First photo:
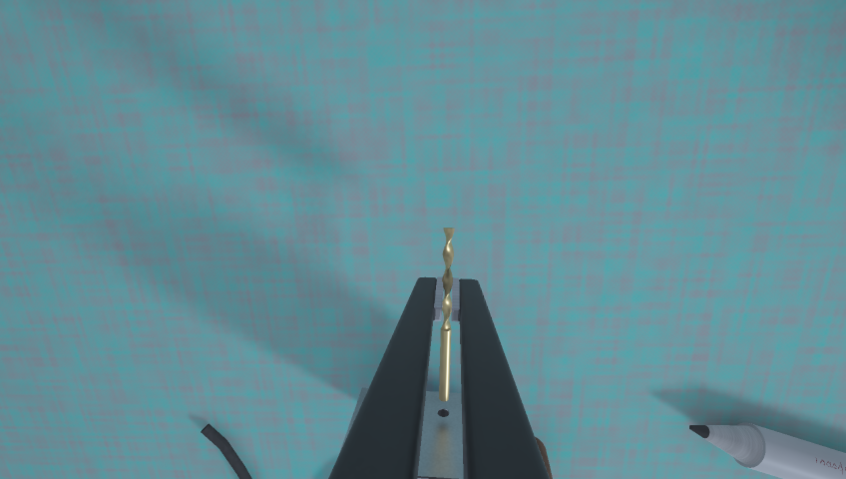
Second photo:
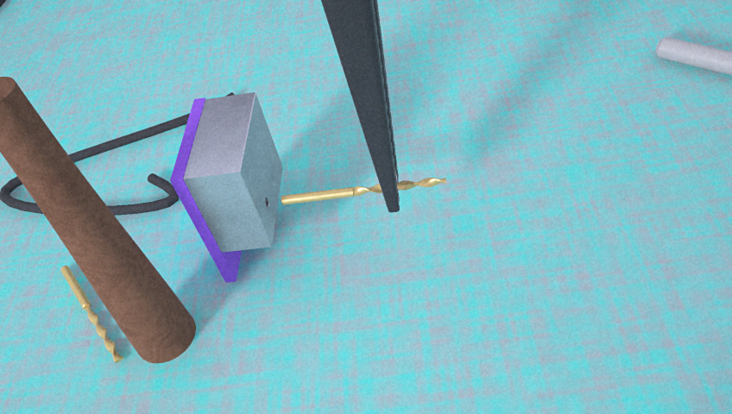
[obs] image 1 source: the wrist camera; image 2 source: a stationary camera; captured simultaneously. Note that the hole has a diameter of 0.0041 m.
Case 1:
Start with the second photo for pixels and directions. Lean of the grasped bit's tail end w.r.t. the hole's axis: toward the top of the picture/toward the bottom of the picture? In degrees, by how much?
0°
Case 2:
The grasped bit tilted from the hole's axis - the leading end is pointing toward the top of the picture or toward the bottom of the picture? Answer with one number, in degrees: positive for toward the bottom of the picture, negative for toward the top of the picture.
0
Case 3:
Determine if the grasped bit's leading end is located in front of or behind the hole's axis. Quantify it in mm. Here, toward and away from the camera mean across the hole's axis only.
0.0 mm
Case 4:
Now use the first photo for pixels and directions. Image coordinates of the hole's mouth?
x=443, y=412
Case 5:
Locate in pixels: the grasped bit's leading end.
x=443, y=399
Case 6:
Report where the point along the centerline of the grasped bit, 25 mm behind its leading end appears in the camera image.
x=445, y=336
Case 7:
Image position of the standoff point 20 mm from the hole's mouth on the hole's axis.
x=445, y=364
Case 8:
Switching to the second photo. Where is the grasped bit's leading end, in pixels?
x=281, y=200
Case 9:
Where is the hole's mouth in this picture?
x=267, y=202
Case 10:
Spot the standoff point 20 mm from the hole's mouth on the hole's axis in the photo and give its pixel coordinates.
x=317, y=196
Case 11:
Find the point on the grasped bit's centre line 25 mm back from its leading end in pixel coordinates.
x=345, y=192
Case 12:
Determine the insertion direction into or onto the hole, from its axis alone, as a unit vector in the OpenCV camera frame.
[-0.98, 0.11, 0.13]
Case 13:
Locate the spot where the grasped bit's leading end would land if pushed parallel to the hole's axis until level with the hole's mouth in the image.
x=267, y=202
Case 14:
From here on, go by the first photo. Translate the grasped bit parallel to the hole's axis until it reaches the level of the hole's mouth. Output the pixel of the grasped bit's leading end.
x=443, y=412
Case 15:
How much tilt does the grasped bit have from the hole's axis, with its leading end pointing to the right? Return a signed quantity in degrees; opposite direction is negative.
0
